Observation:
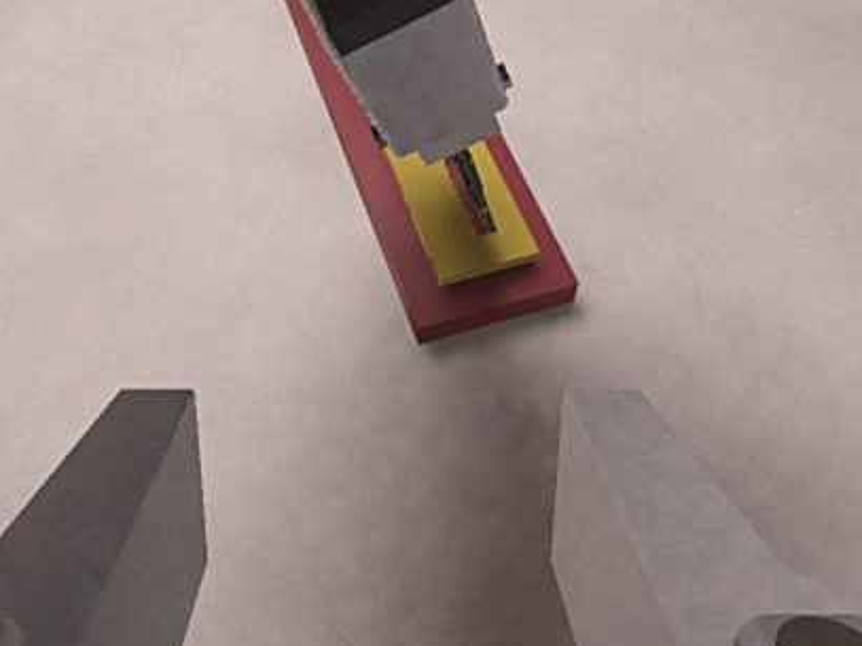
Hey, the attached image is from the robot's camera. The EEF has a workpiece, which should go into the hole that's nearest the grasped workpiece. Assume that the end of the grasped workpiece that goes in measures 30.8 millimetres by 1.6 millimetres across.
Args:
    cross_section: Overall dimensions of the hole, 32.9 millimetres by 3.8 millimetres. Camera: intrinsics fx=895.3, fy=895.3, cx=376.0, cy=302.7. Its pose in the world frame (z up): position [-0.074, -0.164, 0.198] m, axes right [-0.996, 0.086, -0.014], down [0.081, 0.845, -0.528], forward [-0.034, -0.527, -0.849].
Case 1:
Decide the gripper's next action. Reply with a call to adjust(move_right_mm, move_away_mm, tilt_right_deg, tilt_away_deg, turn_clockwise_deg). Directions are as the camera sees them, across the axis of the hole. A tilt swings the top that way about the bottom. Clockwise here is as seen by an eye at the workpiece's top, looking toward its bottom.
adjust(-3.0, 6.0, 19, -3, 0)
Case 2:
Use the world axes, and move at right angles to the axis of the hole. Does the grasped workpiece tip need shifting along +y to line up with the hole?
No
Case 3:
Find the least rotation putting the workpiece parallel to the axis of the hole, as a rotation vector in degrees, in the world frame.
[-7, -18, 0]
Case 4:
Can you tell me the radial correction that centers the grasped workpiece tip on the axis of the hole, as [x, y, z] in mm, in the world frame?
[1.6, -6.5, 0.0]
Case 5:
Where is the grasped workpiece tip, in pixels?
(473, 194)
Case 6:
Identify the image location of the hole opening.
(462, 185)
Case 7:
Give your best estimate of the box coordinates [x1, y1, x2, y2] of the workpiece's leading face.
[451, 156, 498, 234]
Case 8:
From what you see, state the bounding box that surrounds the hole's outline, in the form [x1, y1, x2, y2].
[435, 138, 492, 235]
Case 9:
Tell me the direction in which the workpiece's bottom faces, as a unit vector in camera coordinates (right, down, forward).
[0.34, 0.57, 0.75]
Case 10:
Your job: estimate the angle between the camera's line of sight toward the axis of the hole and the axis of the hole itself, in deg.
40
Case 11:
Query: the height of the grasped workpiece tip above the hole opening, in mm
4.2
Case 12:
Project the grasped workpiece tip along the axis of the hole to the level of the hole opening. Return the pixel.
(472, 204)
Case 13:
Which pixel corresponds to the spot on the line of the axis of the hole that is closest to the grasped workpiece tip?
(463, 174)
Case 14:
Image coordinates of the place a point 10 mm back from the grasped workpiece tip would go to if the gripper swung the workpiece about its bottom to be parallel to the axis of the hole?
(476, 168)
